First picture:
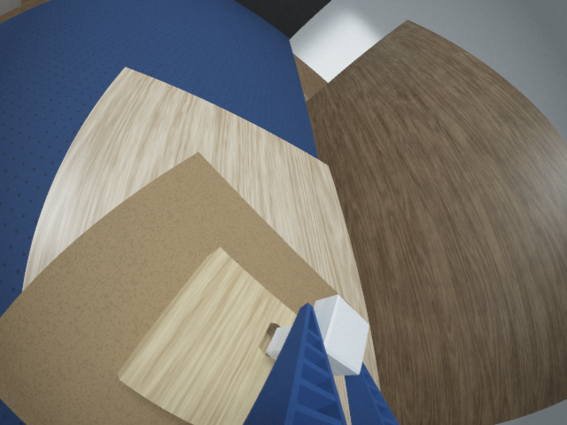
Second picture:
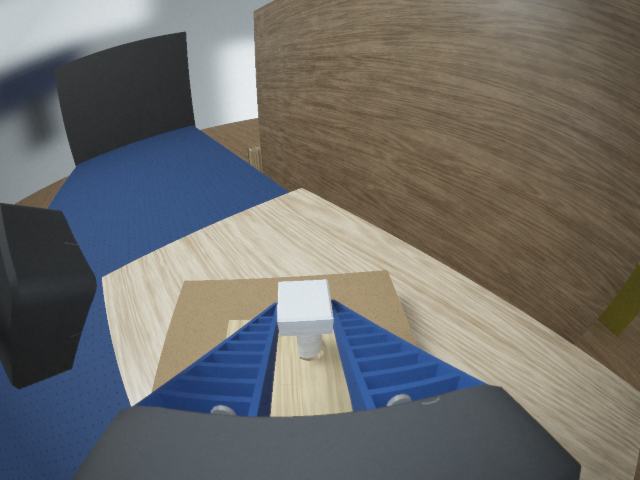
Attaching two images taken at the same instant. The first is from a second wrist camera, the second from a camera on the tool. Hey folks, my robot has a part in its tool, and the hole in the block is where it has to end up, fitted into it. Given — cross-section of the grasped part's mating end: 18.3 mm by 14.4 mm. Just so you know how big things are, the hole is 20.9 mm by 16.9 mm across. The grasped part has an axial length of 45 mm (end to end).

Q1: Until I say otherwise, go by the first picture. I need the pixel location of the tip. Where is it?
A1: [278, 343]
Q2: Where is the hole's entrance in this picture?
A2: [273, 340]
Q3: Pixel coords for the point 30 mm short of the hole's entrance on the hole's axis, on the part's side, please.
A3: [312, 336]
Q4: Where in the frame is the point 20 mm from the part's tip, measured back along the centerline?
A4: [305, 341]
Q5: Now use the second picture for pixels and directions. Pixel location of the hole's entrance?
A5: [309, 346]
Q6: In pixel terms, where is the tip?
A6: [306, 345]
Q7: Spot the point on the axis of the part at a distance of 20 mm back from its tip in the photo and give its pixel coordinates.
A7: [305, 327]
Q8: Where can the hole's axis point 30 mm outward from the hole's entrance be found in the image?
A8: [307, 320]
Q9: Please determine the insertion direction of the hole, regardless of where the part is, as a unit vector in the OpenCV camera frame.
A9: [-0.01, 0.80, 0.60]
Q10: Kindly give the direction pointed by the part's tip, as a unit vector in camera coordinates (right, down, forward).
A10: [-0.01, 0.80, 0.60]
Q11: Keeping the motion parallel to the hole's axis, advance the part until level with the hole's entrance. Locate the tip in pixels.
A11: [307, 352]
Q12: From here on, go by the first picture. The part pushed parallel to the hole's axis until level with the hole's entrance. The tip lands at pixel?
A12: [268, 344]
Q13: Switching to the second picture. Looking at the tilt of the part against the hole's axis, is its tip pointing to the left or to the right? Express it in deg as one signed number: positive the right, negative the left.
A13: 0
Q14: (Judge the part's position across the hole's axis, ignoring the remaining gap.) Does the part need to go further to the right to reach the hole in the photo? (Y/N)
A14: Y
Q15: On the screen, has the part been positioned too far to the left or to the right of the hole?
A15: It has been positioned too far to the left.
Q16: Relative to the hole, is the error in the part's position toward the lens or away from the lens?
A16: Toward the lens
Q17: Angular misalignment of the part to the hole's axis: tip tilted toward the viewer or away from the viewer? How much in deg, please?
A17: 0°
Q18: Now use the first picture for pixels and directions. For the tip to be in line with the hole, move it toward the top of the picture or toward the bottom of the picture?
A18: up
